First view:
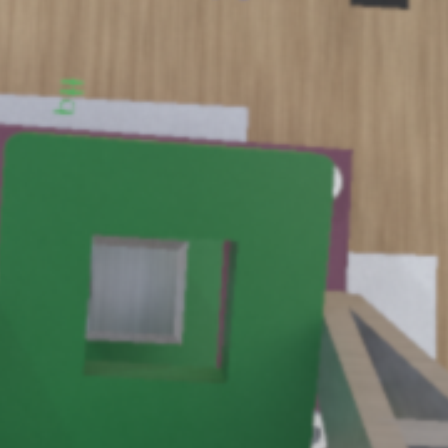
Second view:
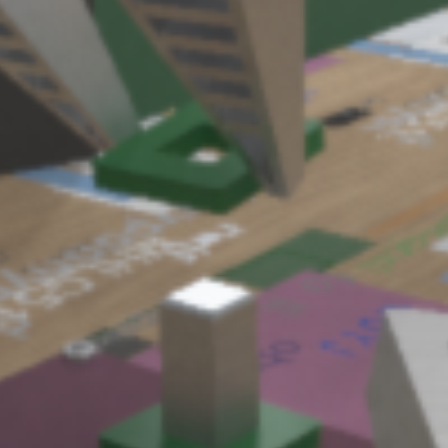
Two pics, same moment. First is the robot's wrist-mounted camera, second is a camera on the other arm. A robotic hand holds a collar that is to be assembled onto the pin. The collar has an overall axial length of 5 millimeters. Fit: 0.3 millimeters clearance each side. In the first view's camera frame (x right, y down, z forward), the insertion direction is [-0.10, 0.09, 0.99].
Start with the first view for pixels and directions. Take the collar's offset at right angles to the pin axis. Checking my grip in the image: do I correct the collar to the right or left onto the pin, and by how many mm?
Left, 0.7 mm
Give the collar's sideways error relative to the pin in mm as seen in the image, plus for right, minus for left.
+0.7 mm
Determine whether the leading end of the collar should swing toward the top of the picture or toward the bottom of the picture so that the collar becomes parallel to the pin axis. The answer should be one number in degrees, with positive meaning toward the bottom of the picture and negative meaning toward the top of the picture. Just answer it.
+8
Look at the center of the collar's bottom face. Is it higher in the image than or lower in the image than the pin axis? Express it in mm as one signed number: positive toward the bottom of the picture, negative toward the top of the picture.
-0.5
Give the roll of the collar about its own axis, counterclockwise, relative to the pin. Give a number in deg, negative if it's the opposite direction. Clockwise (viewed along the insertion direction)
0
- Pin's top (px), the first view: (134, 290)
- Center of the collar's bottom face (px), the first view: (157, 296)
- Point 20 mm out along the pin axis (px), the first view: (148, 300)
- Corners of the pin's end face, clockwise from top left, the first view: (95, 245), (178, 250), (173, 335), (89, 330)
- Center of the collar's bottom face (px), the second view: (210, 168)
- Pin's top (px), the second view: (208, 294)
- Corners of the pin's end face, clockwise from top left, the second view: (167, 296), (204, 279), (248, 292), (212, 309)
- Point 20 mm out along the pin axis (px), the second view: (206, 182)
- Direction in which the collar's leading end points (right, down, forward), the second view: [0.17, 0.93, 0.33]
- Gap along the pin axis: 22.5 mm
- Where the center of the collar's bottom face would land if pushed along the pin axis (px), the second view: (213, 294)
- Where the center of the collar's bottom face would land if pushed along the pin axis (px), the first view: (140, 285)
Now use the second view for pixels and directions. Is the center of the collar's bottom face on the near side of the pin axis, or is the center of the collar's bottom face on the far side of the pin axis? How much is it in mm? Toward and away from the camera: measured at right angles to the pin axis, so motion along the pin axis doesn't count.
0.0 mm
